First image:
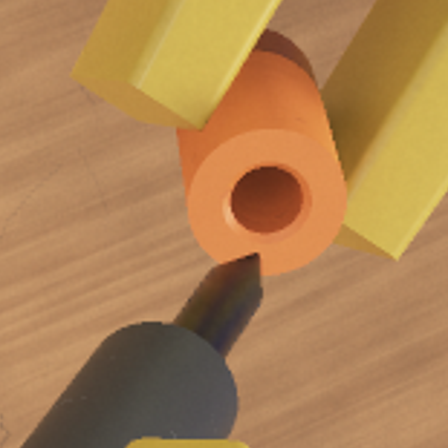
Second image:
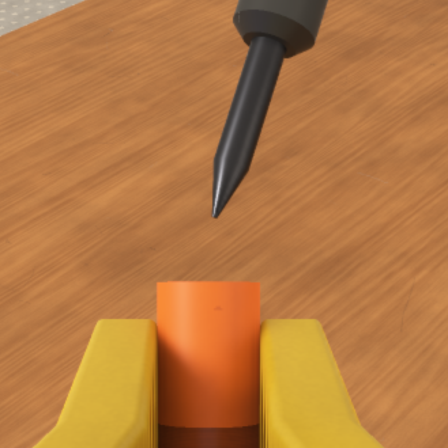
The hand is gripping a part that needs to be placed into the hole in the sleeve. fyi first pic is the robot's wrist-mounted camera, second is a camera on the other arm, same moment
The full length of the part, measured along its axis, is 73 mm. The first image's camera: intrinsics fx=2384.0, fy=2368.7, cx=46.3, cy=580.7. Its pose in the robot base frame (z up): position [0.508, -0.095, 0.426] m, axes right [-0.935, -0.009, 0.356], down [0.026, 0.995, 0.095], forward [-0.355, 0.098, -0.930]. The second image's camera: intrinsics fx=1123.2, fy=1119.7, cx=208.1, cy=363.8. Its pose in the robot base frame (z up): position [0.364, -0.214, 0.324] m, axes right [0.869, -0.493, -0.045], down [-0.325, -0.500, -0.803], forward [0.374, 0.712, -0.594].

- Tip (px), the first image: (256, 256)
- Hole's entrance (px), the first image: (267, 203)
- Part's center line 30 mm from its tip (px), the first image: (145, 418)
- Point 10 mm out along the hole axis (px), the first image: (278, 255)
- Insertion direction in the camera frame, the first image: [-0.01, -0.54, 0.84]
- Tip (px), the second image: (214, 217)
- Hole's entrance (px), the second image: (208, 282)
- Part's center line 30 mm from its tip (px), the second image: (282, 4)
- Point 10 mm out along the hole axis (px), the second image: (208, 203)
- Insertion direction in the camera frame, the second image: [0.00, 1.00, 0.06]
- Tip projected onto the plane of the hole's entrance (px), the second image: (214, 282)
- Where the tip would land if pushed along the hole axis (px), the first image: (247, 213)

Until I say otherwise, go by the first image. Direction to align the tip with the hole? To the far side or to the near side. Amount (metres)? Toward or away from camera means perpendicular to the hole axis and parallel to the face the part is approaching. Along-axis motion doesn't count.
Near side, 0.0005 m

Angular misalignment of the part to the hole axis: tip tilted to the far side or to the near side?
Far side

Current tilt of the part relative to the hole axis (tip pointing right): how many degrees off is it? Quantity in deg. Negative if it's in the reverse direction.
19

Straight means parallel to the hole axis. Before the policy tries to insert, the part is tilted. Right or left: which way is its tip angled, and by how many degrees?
Right, 19 degrees

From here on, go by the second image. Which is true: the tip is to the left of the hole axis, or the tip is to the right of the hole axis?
Right
